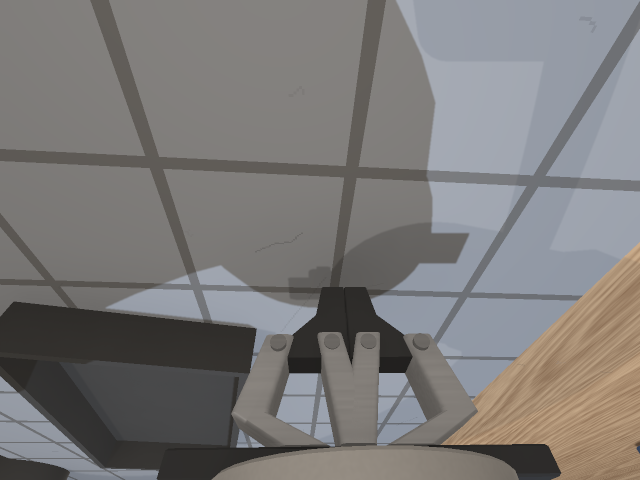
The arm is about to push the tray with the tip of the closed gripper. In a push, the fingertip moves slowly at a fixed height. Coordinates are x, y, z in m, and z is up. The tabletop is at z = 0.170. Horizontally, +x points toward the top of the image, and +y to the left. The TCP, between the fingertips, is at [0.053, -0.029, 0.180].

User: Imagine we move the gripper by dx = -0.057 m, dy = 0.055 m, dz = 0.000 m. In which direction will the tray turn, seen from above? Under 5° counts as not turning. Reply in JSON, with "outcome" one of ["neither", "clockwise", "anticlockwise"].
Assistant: {"outcome": "neither"}

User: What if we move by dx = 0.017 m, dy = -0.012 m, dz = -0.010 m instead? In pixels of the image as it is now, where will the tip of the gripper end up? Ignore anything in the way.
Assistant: [378, 242]
